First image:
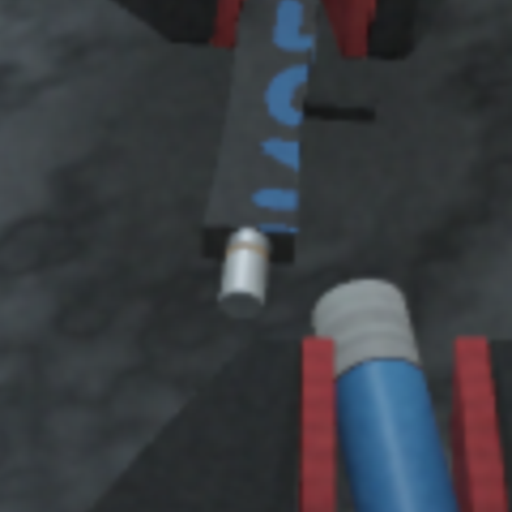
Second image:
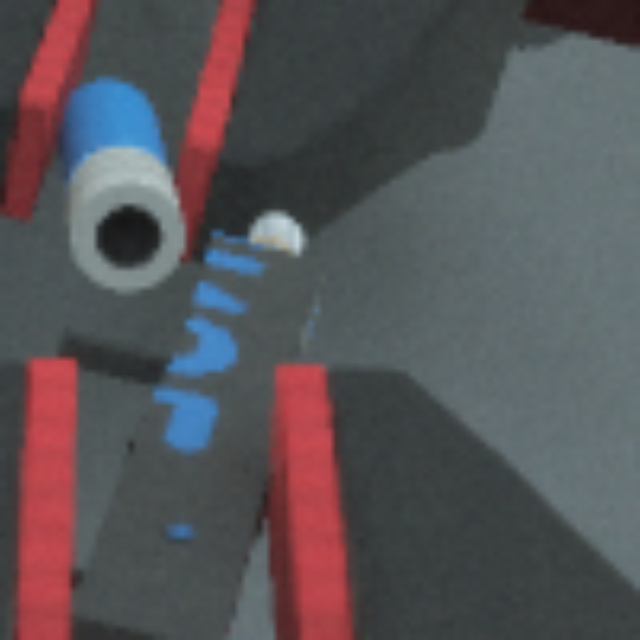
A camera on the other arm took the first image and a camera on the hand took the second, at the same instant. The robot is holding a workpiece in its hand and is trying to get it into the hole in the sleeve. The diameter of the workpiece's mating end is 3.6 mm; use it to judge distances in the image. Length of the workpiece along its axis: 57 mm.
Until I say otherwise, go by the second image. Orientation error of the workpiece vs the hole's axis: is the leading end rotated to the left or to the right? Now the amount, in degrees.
13° right
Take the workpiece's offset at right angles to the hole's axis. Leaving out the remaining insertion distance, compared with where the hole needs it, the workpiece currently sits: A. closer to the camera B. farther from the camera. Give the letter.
B
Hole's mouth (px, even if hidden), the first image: (358, 310)
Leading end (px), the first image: (241, 305)
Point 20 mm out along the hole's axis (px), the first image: (317, 139)
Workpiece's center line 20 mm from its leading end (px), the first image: (263, 138)
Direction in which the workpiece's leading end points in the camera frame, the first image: [-0.06, 0.72, -0.69]
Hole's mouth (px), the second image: (128, 237)
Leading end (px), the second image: (276, 238)
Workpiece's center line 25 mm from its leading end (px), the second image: (227, 389)
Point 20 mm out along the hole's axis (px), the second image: (153, 355)
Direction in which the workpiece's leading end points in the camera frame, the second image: [0.19, -0.35, 0.92]
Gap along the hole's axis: 1 mm
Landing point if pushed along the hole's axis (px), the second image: (275, 235)
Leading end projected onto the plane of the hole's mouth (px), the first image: (242, 310)
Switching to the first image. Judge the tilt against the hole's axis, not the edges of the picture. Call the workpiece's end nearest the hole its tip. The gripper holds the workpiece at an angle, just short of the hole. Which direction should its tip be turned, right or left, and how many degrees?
Right, 13 degrees
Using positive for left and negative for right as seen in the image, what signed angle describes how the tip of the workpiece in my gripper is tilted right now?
13°
